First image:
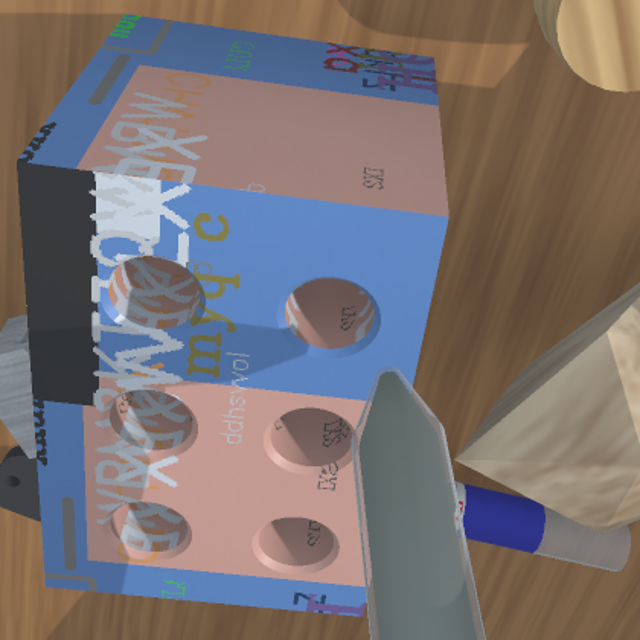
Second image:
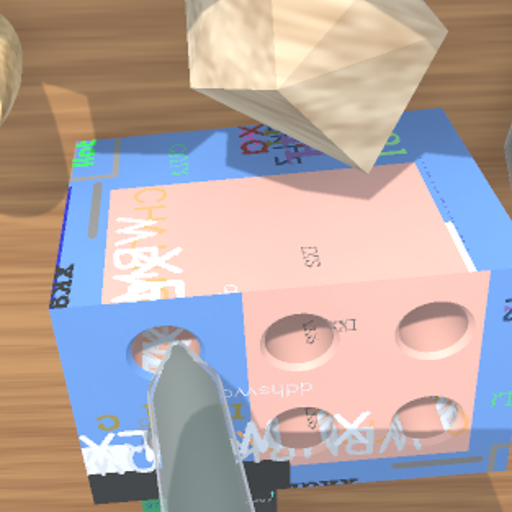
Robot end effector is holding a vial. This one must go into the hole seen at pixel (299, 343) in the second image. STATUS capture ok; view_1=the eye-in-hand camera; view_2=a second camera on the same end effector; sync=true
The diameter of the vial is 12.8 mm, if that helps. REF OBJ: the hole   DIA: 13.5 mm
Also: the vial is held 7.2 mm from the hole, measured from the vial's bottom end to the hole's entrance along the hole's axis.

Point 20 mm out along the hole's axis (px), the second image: (318, 433)
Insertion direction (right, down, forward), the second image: [-0.03, -0.48, 0.88]
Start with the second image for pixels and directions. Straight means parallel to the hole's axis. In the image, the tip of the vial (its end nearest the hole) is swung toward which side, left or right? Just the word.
left
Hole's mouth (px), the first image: (310, 442)
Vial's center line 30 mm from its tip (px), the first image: (417, 569)
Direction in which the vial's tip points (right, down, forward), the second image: [-0.13, -0.34, 0.93]
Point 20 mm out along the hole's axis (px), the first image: (299, 546)
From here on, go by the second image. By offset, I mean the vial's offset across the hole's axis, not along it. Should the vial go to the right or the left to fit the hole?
It should go to the right.
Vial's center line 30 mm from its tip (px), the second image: (202, 482)
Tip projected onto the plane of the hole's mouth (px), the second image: (175, 318)
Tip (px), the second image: (176, 347)
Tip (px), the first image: (388, 373)
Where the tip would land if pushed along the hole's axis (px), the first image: (388, 340)
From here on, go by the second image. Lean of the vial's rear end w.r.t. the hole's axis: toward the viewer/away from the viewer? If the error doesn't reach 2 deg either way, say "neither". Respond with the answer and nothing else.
Toward
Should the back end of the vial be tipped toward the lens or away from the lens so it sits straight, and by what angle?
Away from the lens, 8°
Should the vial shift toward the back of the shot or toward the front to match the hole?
Toward the back
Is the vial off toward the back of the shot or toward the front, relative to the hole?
Toward the front
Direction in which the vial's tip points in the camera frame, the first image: [-0.12, -0.62, 0.78]
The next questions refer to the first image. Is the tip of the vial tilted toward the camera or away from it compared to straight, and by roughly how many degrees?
Toward the camera, 7°
